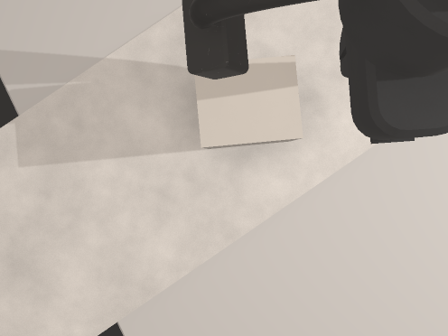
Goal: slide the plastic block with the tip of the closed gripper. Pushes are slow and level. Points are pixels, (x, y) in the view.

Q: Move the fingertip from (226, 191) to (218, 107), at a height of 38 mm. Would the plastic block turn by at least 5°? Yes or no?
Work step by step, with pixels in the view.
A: In the view, it goes mostly up.
The center of mass is at (247, 107).
The push's line passes left of the center of mass.
Pushing up, left of the center of mass, turns it clockwise.
Answer: Yes
